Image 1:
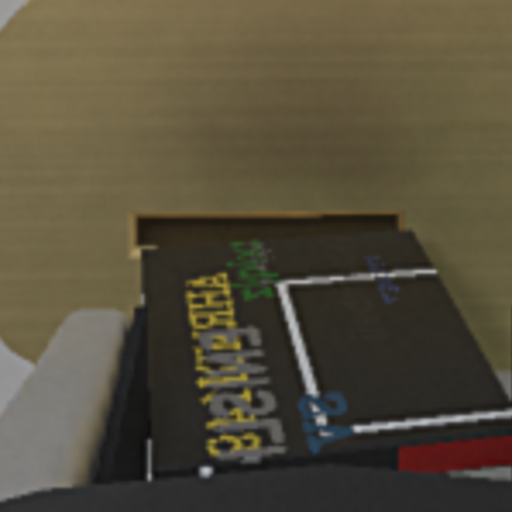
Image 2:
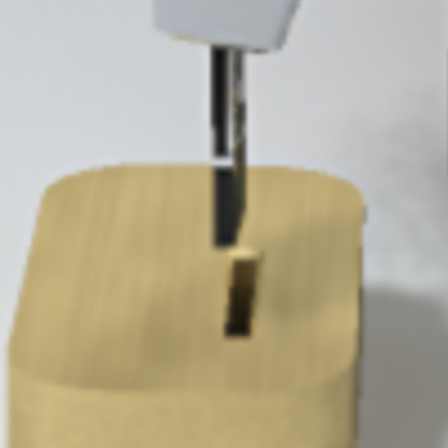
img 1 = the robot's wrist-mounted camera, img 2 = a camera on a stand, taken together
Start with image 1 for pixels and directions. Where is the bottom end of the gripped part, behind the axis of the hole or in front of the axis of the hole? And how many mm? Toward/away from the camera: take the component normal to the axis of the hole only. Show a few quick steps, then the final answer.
Image 1: leading end at (278, 251), hole at (266, 233)
Image 2: leading end at (230, 229), hole at (241, 292)
Let g be the gap along the axis, d the offset away from image 1's camera, and s the offset to the right in image 1
s ≈ 1.2 mm
In image 1 it looks 1.2 mm out along the axis: 0.38 g + 0.92 d - 0.01 s = 1.2
In image 2 it looks 6.3 mm out along the axis: 0.94 g - 0.05 d + 0.34 s = 6.3
Solving: g = 6.2 mm, d = -1.2 mm
Answer: 1.2 mm in front

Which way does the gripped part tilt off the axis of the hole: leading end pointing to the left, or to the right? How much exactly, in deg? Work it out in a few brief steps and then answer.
Leading end at (278, 251)
30 mm back along its center line: (339, 448)
If it were straight, that would be at (259, 468)
The difference has a component of 78.1 px to the right
At about 15.59 px/mm, that's 78.1 / 15.59 = 5.0 mm
Its tail end leans asin(5.0 / 30) = 10° that way, so its leading end points to the left
Answer: 10 deg left

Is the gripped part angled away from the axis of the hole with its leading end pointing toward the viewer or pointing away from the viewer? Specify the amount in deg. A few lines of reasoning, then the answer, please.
Leading end at (278, 251)
30 mm back along its center line: (339, 448)
If it were straight, that would be at (259, 468)
The difference has a component of 23.7 px toward the viewer
At about 17.43 px/mm, that's 23.7 / 17.43 = 1.4 mm
Its tail end leans asin(1.4 / 30) = 3° that way, so its leading end points away from the viewer
Answer: 3 deg away

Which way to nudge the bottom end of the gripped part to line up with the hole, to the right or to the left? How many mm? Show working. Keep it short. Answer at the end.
Leading end at (278, 251), hole at (266, 233)
Gap along the axis ≈ 6.2 mm
Pushed straight in, it lands at (281, 220)
Its miss has a component of 13.1 px to the right
Scale that way ≈ 10.77 px/mm
Offset = 13.1 / 10.77 = 1.2 mm
Answer: 1.2 mm left
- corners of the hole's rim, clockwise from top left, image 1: (135, 219), (398, 217), (399, 247), (134, 250)
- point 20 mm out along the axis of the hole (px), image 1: (253, 350)
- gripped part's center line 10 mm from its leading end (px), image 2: (229, 130)
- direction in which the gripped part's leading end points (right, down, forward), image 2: [0.01, 0.99, 0.13]
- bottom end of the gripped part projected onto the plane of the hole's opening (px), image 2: (230, 287)

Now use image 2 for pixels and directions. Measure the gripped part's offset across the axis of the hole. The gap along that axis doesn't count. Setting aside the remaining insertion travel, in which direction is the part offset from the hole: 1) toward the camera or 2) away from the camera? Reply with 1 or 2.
2

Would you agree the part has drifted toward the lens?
No
